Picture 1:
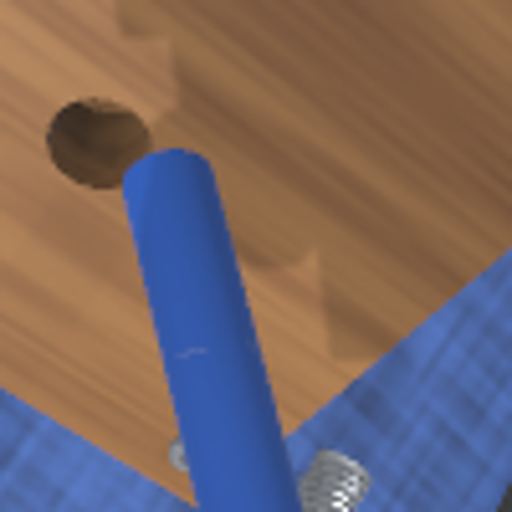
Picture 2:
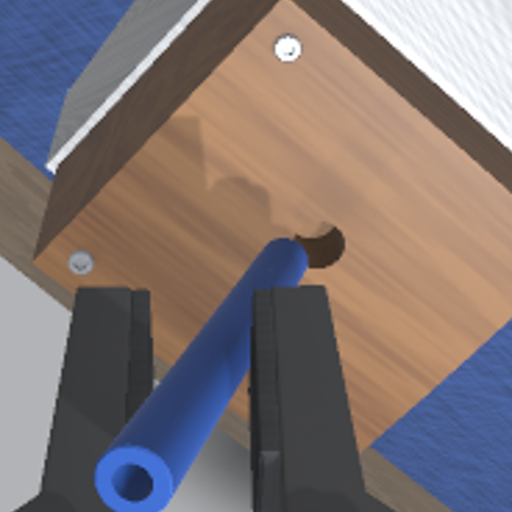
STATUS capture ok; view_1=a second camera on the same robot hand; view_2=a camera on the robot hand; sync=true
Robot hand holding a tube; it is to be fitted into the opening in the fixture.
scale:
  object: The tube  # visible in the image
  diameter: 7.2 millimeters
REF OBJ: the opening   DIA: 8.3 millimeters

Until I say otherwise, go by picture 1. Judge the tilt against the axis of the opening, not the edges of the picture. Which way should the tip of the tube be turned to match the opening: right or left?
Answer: Right
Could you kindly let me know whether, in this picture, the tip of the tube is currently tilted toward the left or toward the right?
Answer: The tip is tilted toward the left.
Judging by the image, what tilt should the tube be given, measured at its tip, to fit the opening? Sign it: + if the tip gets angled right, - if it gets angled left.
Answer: 15°
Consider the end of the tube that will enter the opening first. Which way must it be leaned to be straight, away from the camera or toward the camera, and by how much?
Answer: Away from the camera, 11°
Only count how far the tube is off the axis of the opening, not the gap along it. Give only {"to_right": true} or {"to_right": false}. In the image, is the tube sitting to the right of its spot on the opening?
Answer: {"to_right": true}
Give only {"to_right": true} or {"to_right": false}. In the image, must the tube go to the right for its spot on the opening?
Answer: {"to_right": false}
